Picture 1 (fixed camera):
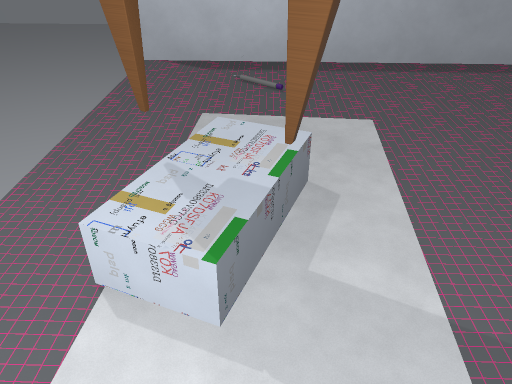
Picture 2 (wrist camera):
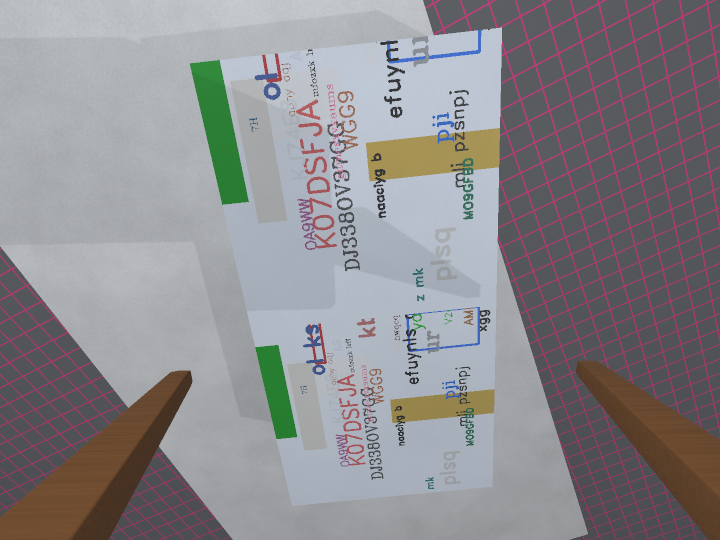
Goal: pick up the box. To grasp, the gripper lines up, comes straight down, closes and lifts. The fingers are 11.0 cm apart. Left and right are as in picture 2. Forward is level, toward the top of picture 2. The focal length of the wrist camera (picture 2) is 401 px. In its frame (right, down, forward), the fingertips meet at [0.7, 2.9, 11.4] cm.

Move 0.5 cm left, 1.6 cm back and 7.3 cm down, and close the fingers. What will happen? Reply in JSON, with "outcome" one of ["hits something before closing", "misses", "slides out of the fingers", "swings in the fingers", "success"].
{"outcome": "success"}

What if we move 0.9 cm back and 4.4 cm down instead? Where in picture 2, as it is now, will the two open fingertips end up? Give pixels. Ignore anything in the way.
[235, 326] and [513, 320]

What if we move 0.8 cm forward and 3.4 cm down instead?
[223, 298] and [530, 291]

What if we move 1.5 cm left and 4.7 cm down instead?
[196, 303] and [475, 297]

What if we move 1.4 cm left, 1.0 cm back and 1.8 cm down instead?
[173, 369] and [501, 361]
